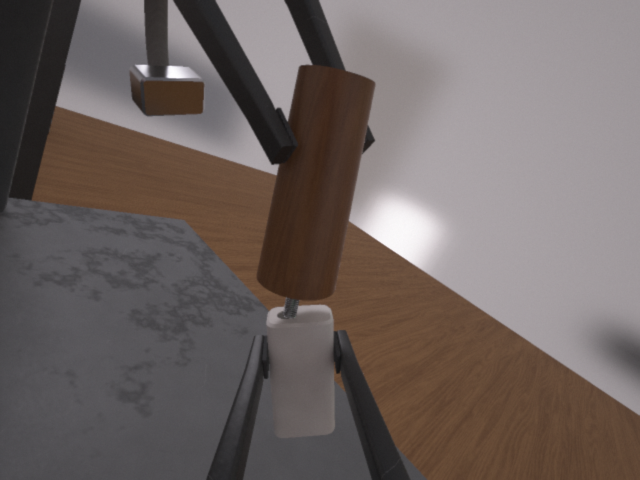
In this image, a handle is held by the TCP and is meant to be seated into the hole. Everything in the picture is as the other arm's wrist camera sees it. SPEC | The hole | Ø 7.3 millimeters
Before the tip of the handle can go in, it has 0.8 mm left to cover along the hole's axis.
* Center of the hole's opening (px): [285, 314]
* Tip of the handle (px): [289, 315]
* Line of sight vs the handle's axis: 60 deg
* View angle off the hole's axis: 63 deg
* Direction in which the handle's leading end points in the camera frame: [-0.20, 0.93, 0.29]
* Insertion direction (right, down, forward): [0.02, 0.97, 0.26]
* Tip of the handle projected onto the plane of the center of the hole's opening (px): [289, 316]
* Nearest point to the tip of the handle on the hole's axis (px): [285, 313]
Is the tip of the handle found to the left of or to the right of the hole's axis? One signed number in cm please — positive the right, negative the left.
0.15
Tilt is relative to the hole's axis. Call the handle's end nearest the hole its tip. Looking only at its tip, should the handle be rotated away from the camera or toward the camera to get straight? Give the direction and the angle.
Toward the camera, 4°
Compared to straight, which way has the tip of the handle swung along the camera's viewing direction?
Away from the camera
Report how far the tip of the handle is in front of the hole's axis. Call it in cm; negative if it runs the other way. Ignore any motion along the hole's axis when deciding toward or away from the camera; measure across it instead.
0.22
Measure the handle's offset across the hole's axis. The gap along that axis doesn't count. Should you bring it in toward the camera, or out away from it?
Out away from it
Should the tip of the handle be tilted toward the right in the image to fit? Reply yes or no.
yes
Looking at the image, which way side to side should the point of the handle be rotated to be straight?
Right
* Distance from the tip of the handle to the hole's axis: 0.27 cm
